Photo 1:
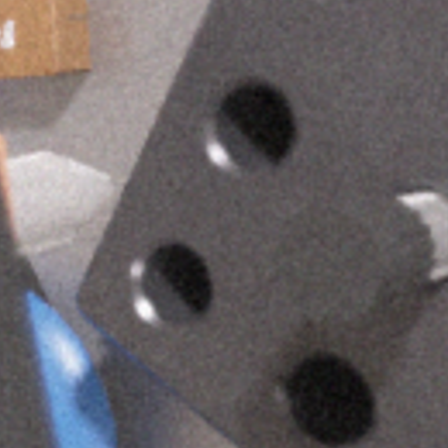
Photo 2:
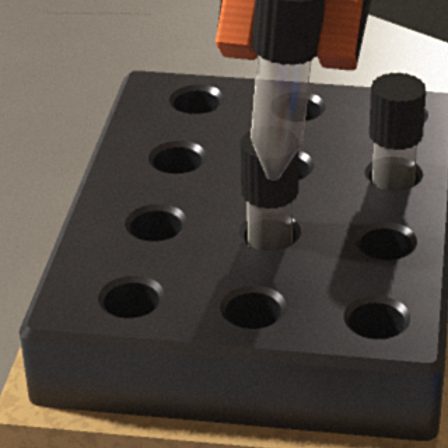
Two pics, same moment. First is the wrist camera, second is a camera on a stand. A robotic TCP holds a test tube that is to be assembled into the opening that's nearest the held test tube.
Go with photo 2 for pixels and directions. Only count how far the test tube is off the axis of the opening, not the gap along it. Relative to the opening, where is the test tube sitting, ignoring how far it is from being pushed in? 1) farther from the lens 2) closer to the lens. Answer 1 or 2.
1

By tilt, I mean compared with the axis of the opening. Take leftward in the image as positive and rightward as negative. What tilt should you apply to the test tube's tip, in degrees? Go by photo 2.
-5°

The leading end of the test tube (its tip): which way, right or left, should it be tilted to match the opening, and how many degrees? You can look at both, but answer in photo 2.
Right, 5°

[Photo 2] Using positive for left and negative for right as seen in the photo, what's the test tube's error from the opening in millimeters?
-4.4 mm

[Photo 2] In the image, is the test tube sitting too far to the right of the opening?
Yes

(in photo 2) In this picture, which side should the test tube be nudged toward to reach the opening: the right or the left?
It should be nudged toward the left.
